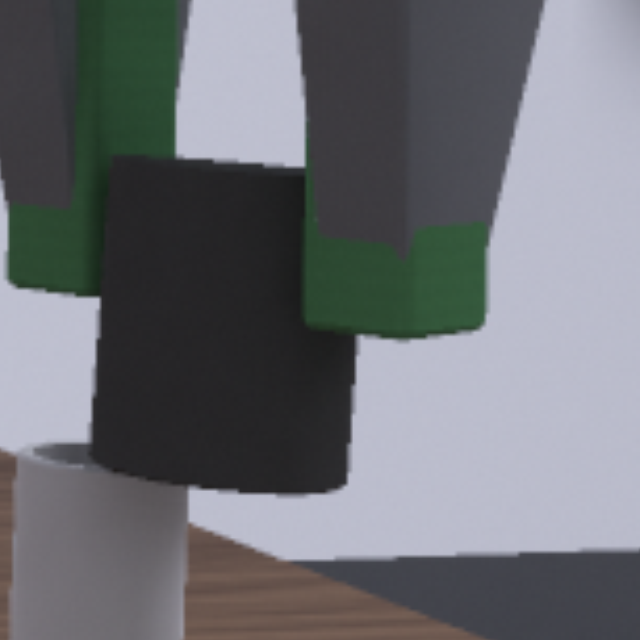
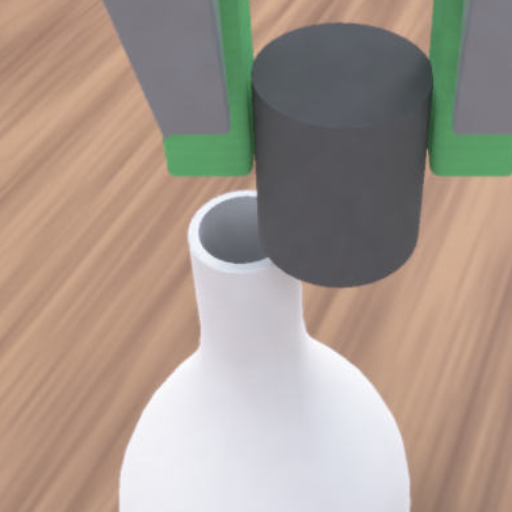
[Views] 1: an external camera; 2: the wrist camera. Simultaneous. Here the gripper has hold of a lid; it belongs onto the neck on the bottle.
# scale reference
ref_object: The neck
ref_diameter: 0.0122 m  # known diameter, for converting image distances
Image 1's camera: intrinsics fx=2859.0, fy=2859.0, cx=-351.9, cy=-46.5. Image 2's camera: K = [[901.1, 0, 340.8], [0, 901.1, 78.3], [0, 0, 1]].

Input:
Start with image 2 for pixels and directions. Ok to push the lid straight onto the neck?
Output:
Not yet. Swing the lid's back end 2° to the near side, pivoting on its lower end. Shift the lid 10.3 mm left and 1.1 mm to the far side. Then guide it straight on.
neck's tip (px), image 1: (103, 455)
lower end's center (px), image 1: (216, 472)
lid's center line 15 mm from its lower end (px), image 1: (232, 253)
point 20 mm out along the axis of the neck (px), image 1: (113, 175)
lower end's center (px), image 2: (338, 228)
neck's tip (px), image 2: (244, 228)
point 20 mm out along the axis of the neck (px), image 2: (231, 85)
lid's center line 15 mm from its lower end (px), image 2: (341, 120)
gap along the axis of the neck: 0.5 mm
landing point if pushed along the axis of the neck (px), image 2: (338, 231)
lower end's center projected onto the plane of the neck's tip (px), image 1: (216, 479)
